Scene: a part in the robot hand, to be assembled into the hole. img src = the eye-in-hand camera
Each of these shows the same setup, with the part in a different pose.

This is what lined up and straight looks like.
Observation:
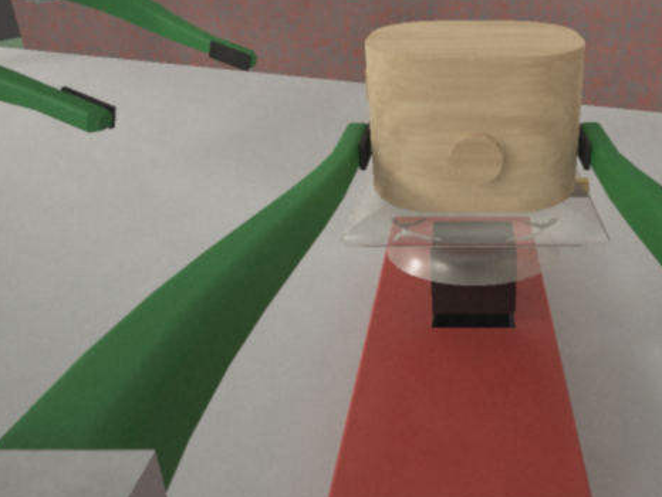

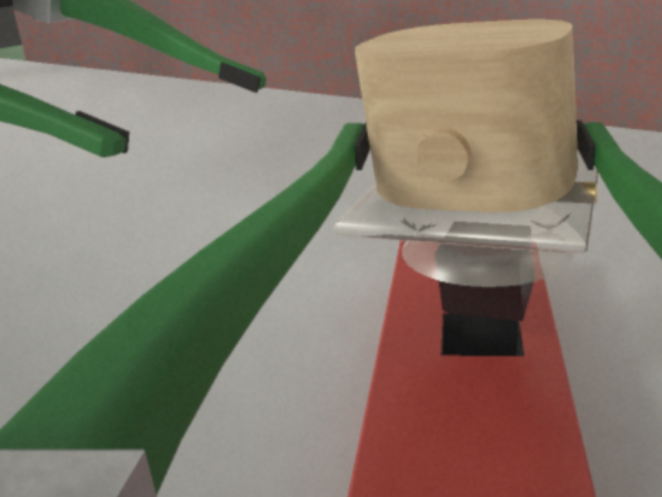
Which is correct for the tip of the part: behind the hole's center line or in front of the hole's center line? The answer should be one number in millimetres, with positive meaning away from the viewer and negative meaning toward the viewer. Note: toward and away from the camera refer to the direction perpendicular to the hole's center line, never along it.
0.2

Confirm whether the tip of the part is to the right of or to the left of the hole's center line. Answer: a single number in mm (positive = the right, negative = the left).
2.0

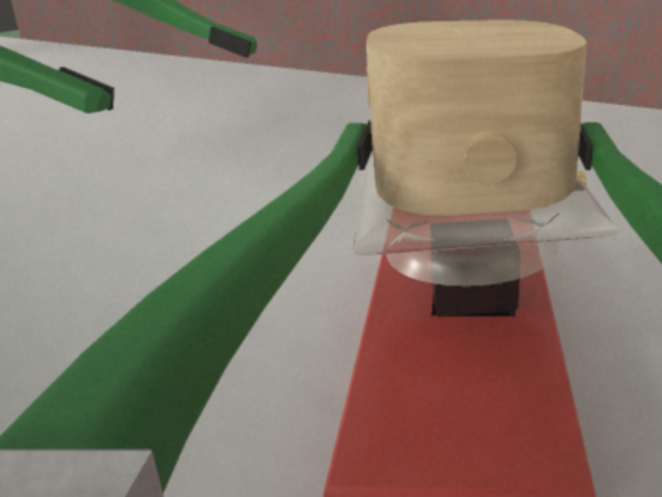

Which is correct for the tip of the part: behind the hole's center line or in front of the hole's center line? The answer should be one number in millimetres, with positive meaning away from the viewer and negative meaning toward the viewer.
0.0

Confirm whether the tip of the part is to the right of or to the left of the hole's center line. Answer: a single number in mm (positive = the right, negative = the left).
0.0

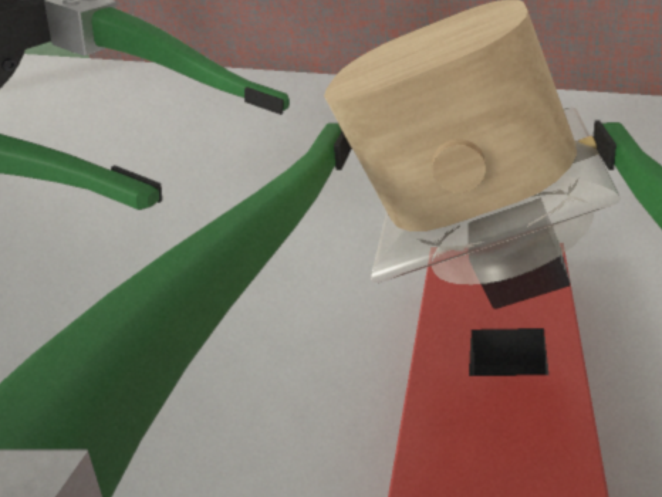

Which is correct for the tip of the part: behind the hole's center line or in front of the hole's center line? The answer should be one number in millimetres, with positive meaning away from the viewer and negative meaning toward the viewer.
3.9

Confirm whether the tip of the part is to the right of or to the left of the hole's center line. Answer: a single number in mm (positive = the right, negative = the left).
6.9

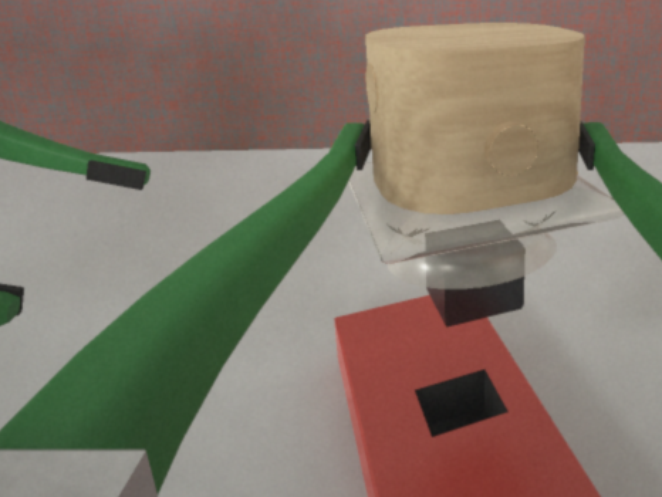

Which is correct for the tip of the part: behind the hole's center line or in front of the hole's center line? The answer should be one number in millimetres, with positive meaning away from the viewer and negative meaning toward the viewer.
3.2

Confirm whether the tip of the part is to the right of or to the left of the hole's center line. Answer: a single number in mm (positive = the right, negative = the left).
3.7

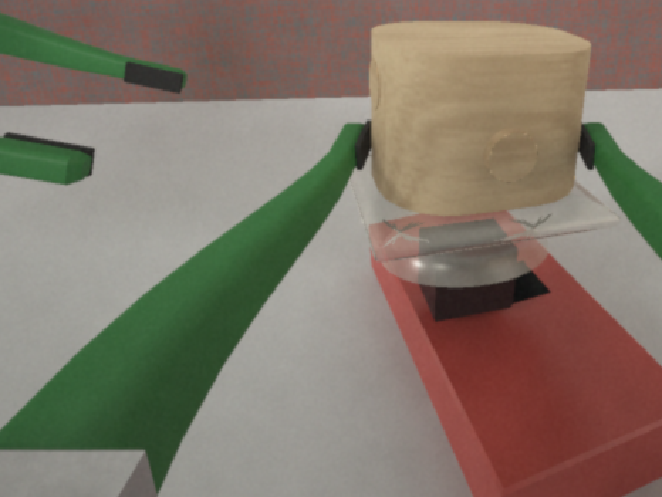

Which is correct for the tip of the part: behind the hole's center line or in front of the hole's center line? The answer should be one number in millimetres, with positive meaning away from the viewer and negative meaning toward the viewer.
-9.5

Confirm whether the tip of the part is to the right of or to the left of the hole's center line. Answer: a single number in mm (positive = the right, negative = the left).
-10.8

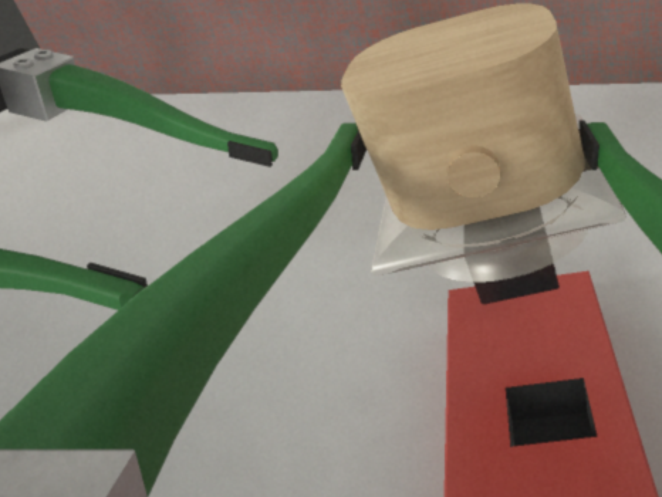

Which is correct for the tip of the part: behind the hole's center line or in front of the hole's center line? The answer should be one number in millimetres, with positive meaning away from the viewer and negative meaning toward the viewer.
22.4

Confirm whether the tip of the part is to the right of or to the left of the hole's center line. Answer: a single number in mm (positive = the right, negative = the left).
-2.3

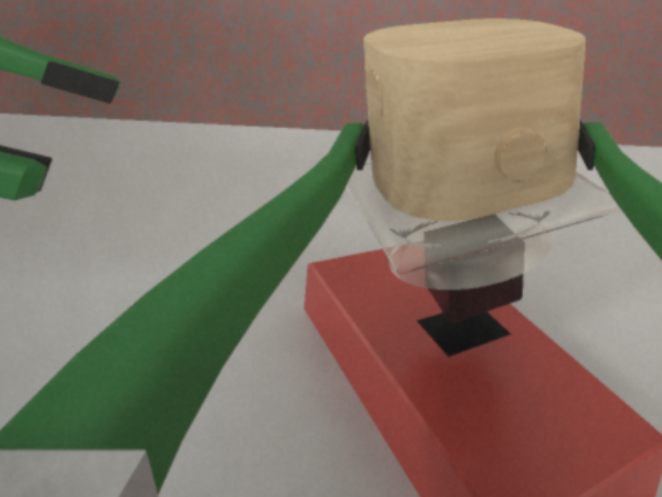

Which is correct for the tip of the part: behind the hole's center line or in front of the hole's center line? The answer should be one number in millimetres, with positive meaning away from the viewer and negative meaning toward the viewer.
-2.7

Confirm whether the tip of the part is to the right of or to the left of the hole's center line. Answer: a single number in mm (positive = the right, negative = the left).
1.0
